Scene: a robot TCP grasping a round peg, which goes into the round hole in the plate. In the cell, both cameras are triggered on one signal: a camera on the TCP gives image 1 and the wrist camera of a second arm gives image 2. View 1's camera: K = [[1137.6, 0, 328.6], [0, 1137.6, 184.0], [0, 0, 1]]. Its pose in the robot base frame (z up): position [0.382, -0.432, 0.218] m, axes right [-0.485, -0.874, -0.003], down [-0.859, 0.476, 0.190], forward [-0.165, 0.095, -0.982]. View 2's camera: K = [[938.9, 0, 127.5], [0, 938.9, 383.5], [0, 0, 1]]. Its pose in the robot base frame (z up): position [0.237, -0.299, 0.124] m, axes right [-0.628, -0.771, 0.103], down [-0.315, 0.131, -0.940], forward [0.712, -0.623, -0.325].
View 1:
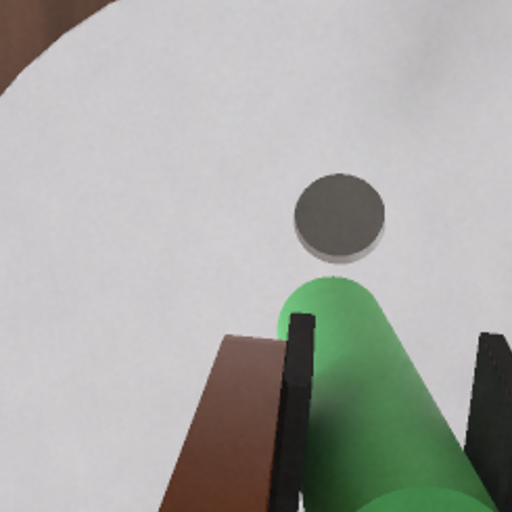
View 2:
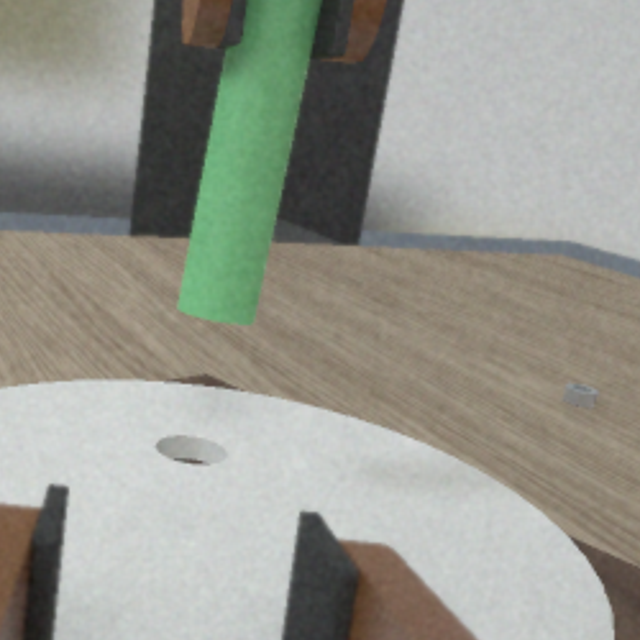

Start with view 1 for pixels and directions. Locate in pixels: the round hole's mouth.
[339, 219]

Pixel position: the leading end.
[331, 329]

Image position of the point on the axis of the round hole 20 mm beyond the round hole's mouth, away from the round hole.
[341, 253]

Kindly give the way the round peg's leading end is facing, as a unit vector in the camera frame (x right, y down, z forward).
[-0.08, -0.11, 0.99]

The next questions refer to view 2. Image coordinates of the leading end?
[215, 315]

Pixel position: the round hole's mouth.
[191, 449]

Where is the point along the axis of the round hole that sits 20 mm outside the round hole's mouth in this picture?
[205, 347]

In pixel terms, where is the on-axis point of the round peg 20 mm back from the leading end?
[239, 196]

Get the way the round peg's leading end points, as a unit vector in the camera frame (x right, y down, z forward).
[-0.17, 0.96, 0.24]

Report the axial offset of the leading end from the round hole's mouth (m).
0.028

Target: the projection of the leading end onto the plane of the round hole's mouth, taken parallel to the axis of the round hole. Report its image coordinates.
[194, 466]

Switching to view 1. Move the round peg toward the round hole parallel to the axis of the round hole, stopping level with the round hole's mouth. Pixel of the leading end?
[331, 269]

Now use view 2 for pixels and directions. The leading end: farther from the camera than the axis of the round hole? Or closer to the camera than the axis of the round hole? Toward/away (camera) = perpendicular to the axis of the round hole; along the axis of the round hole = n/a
Closer

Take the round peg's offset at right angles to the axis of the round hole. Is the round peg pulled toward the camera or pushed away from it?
pulled

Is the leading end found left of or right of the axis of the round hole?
Right

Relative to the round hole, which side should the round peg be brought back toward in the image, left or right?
Left

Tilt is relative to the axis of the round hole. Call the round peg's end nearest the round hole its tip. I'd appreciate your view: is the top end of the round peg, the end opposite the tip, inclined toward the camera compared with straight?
No
